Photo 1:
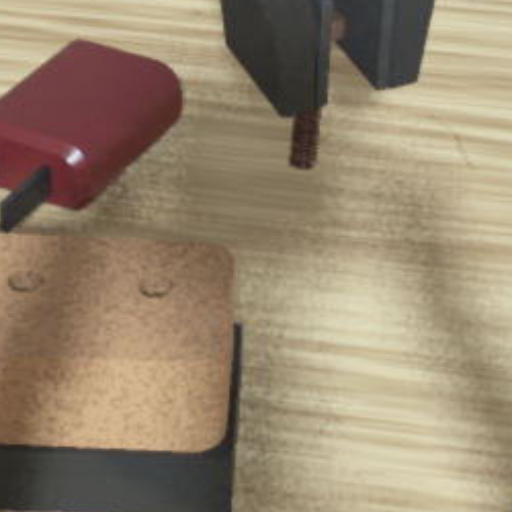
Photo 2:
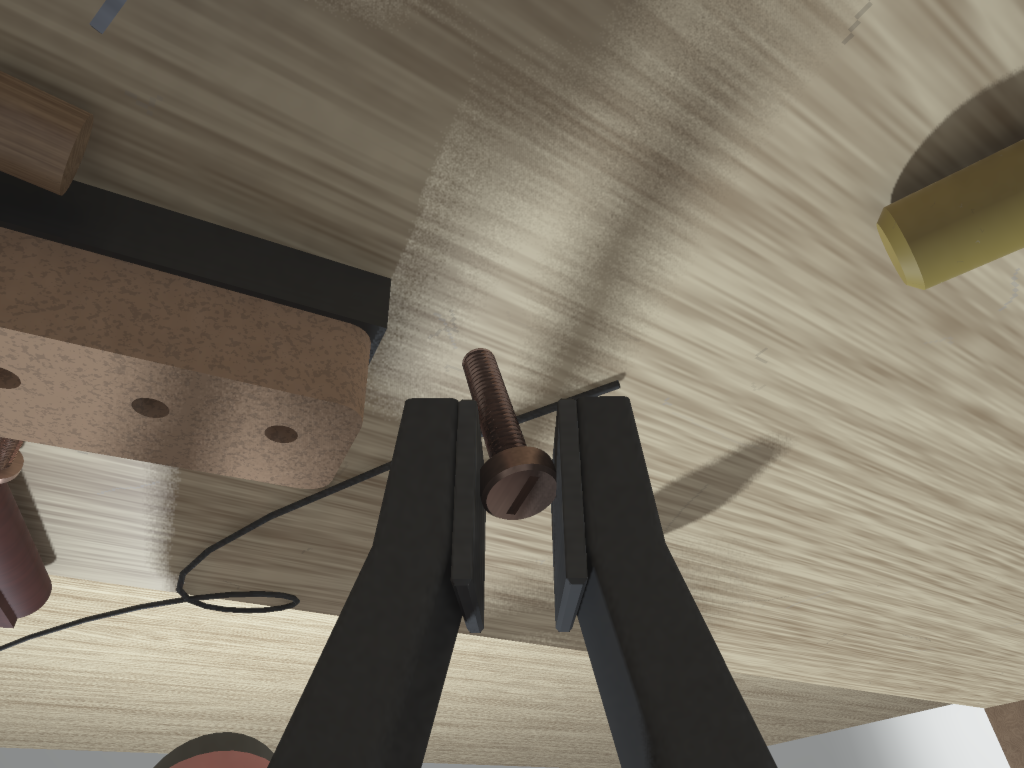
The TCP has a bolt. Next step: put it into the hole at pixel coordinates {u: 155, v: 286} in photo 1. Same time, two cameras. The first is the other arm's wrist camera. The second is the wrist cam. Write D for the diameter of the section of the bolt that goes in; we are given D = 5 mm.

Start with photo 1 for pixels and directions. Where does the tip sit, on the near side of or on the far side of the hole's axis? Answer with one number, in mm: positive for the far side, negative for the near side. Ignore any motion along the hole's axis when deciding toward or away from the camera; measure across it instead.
+31.6
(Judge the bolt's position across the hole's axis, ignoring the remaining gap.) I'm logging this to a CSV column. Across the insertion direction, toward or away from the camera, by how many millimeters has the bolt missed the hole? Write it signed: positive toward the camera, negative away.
-31.6
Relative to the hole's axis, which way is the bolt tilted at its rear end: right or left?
Right
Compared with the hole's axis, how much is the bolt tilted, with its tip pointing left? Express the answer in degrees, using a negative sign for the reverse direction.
+4
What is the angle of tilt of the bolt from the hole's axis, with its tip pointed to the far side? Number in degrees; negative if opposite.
-16
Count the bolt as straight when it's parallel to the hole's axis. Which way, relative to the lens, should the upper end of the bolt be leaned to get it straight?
Toward the lens
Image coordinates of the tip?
(301, 165)
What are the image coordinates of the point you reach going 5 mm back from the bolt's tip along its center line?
(304, 137)
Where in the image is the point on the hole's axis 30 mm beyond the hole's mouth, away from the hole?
(152, 120)
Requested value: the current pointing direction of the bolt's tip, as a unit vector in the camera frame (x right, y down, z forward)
[-0.10, 0.95, 0.31]
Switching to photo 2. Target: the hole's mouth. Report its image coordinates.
(281, 434)
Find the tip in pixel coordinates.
(478, 360)
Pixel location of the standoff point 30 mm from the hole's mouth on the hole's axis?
(247, 610)
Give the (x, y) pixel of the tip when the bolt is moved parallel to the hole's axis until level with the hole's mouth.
(478, 351)
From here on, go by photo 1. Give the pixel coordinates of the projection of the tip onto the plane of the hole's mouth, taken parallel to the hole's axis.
(301, 174)
